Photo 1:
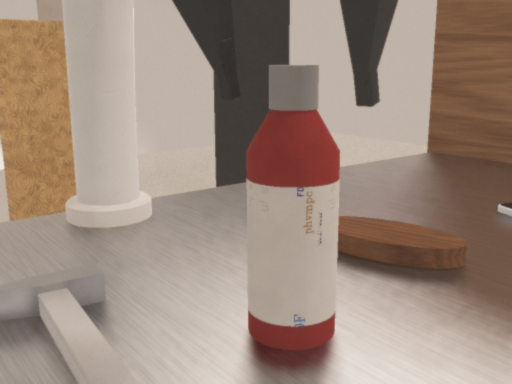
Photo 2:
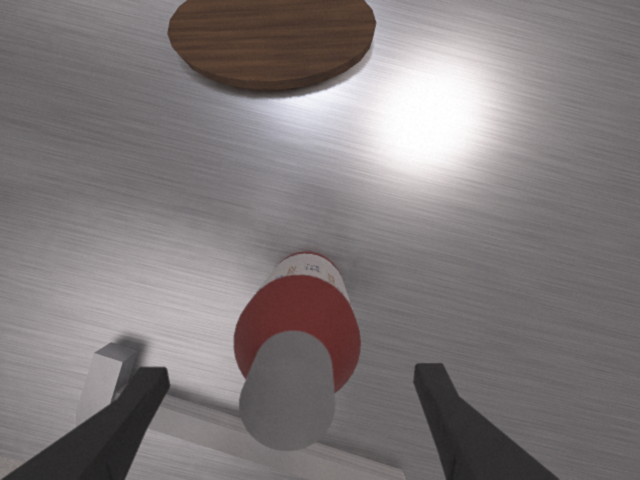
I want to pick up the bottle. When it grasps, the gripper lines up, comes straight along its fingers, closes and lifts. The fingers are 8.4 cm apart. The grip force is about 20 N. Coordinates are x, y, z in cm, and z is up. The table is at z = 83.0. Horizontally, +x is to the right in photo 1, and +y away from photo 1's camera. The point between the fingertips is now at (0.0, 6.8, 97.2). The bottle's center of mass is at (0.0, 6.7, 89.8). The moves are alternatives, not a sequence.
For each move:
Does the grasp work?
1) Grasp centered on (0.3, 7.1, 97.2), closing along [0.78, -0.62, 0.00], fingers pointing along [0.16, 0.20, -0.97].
Yes.
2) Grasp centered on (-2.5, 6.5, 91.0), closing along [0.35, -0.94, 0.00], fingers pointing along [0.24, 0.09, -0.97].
No.
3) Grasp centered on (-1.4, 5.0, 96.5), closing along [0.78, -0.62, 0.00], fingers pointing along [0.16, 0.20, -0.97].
No.
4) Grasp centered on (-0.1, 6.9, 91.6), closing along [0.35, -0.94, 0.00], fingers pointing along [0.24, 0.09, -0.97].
Yes.
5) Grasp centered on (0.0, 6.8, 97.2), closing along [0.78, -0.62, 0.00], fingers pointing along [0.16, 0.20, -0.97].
Yes.
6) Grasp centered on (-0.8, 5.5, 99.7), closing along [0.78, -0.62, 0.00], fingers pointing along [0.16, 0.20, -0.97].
No.
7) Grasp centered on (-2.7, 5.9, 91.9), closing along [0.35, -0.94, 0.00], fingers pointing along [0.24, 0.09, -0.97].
No.
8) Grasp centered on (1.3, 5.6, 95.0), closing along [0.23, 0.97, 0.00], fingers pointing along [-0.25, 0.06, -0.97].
No.
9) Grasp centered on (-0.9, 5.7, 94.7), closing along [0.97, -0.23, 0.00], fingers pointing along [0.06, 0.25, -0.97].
No.
